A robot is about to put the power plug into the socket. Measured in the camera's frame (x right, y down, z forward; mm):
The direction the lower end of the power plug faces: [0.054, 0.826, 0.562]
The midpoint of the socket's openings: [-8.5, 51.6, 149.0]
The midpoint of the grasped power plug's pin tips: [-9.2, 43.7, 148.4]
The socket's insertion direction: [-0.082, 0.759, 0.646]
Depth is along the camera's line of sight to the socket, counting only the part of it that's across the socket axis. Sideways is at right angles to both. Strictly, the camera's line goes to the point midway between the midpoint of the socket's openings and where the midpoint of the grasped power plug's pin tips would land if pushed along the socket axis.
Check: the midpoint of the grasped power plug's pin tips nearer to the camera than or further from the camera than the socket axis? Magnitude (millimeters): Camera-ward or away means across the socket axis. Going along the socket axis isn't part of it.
4.6 mm further

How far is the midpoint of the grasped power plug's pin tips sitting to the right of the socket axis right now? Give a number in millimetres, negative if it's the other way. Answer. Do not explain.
-1.3

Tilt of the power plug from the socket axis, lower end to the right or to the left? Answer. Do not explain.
Right

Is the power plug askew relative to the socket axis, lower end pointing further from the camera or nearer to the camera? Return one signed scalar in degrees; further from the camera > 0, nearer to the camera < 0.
-6
